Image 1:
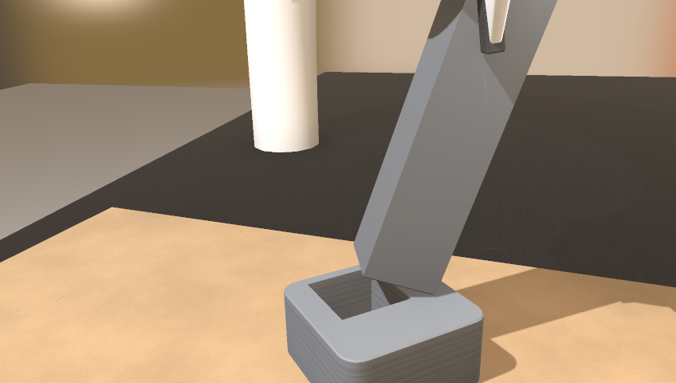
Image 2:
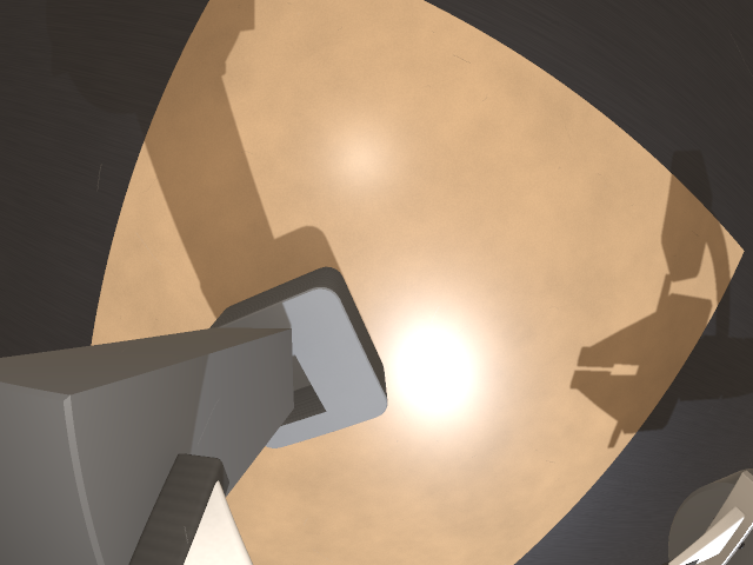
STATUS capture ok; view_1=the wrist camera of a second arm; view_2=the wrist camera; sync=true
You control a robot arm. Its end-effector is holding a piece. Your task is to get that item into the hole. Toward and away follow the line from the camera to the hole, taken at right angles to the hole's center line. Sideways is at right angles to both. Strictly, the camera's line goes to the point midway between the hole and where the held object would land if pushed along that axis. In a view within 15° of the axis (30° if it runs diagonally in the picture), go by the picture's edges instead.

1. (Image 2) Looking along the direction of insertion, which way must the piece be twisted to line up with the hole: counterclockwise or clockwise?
counterclockwise
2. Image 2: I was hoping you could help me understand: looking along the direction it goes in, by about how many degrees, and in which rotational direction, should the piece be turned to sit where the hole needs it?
22° counterclockwise
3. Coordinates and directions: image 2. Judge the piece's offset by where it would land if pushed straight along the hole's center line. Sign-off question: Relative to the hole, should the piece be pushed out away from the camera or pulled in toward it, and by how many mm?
Out away from the camera, 12.5 mm
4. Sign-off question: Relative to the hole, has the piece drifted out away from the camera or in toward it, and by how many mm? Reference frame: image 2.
In toward the camera, 12.5 mm
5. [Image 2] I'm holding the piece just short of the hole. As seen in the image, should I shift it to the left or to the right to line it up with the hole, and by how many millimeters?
To the right, 13.5 mm
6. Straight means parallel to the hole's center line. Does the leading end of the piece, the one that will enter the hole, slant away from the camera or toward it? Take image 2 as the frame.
away
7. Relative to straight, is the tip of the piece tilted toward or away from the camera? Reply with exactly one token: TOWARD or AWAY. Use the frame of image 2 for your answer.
AWAY
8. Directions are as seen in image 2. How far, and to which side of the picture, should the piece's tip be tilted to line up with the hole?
10° to the left
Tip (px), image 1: x=392, y=269
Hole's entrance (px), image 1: x=357, y=291
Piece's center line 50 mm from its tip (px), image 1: x=429, y=171
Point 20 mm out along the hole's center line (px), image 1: x=357, y=251
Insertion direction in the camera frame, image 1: [0.03, 0.94, 0.34]
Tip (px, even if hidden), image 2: x=254, y=367
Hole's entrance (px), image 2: x=276, y=393
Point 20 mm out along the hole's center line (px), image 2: x=268, y=419
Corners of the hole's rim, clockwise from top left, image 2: x=226, y=374, x=292, y=350, x=326, y=411, x=262, y=431
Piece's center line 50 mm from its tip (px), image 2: x=209, y=391
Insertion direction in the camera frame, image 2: [-0.04, -0.29, 0.96]
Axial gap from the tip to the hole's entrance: 6.2 mm
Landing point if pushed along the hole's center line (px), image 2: x=257, y=361
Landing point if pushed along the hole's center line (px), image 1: x=391, y=281
